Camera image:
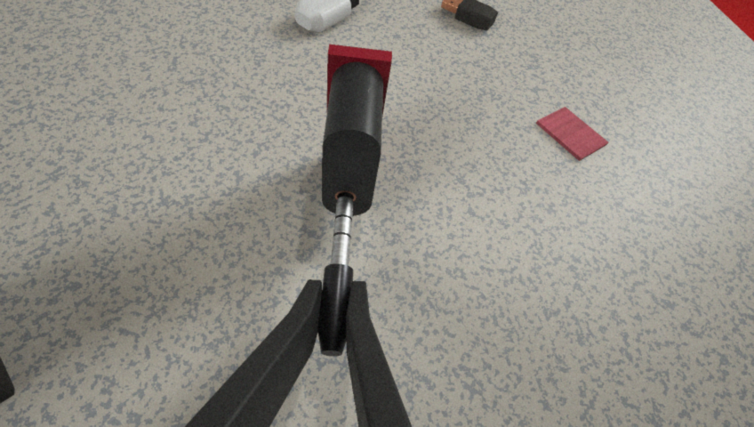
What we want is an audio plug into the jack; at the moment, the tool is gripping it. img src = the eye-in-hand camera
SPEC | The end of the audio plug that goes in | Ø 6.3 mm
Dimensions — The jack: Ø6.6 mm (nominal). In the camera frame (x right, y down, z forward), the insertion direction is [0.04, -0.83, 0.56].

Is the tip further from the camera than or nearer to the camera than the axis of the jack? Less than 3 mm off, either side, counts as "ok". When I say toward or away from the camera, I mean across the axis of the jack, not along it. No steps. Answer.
ok

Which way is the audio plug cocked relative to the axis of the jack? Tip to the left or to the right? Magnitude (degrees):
0°

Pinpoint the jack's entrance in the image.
[345, 197]

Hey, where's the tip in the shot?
[345, 199]

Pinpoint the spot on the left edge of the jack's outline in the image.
[337, 196]

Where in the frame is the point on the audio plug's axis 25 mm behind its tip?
[340, 257]

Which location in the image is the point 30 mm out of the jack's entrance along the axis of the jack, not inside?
[339, 266]

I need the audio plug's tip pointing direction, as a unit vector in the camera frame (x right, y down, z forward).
[0.04, -0.83, 0.56]

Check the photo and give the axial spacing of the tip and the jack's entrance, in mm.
1.8

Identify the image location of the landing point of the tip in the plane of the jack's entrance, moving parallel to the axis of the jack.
[345, 195]
